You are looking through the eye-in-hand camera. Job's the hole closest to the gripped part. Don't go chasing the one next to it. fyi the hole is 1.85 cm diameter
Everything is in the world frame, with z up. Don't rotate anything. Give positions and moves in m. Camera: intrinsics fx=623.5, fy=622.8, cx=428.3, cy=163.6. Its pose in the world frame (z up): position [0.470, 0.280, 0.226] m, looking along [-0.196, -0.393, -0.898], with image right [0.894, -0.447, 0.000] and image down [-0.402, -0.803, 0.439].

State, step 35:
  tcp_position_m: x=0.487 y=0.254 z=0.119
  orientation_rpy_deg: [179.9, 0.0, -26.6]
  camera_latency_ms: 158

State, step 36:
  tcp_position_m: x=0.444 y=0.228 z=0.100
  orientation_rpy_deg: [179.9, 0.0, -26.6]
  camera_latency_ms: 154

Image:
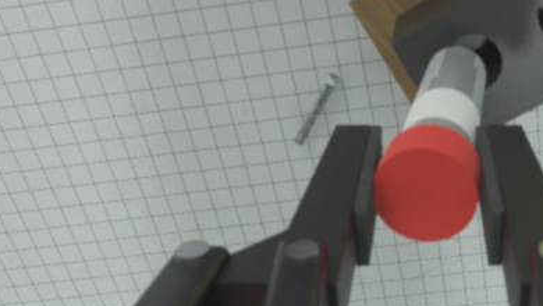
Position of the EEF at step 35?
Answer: x=0.487 y=0.254 z=0.119
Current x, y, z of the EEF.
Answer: x=0.444 y=0.228 z=0.100
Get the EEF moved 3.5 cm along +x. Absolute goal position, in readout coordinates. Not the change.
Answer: x=0.479 y=0.228 z=0.100
